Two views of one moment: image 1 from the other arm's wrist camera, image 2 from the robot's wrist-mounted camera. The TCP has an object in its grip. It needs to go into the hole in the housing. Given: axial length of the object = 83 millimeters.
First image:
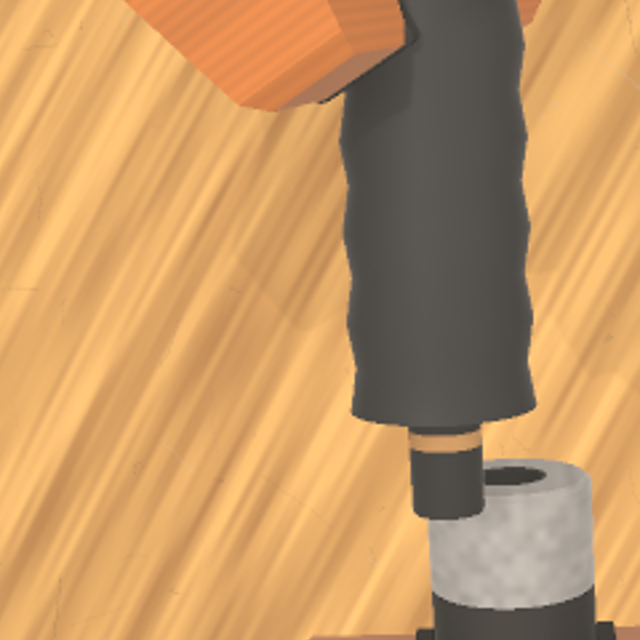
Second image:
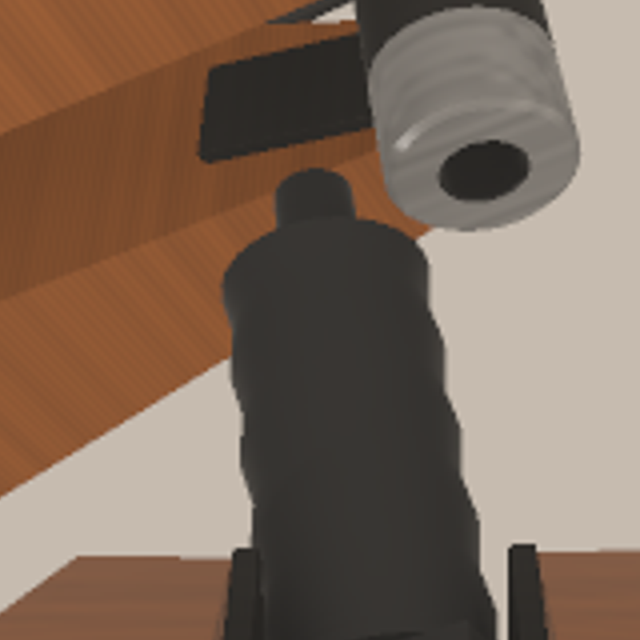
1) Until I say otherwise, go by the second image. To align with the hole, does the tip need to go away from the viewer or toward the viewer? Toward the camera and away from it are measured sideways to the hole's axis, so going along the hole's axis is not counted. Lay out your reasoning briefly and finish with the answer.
The second image: tip at (312, 193), hole at (484, 171)
The first image: tip at (448, 510), hole at (508, 476)
Let g be the gap along the axis, d the offset away from the second image's camera, and s the offset to the right in the second image
s ≈ -9.1 mm
In the second image it looks -0.8 mm out along the axis: 0.76 g + 0.64 d + 0.03 s = -0.8
In the first image it looks -3.5 mm across the axis (right is positive): 0.96 d + 0.29 s = -3.5
Solving: g = 0.1 mm, d = -0.9 mm
=> Away
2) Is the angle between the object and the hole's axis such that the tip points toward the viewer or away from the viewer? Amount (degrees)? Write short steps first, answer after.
Tip at (312, 193)
20 mm back along its center line: (361, 516)
If it were straight, that would be at (361, 516)
The difference has a component of 0.0 px away from the viewer
At about 11.22 px/mm, that's 0.0 / 11.22 = 0.0 mm
Its back end leans asin(0.0 / 20) = 0° that way
=> 0 deg
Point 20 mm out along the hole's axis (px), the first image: (496, 160)
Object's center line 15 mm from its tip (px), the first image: (437, 252)
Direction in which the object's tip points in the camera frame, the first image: [0.03, 1.00, 0.03]
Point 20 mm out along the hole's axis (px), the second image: (555, 488)
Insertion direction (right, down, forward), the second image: [-0.17, -0.63, 0.76]
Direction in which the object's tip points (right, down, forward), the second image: [-0.17, -0.63, 0.76]
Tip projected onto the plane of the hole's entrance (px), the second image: (312, 191)
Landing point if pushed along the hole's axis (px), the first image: (449, 513)
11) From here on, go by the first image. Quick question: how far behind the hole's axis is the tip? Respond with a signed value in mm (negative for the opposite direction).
-8.3
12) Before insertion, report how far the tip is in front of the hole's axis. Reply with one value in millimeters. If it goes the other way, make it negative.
8.3
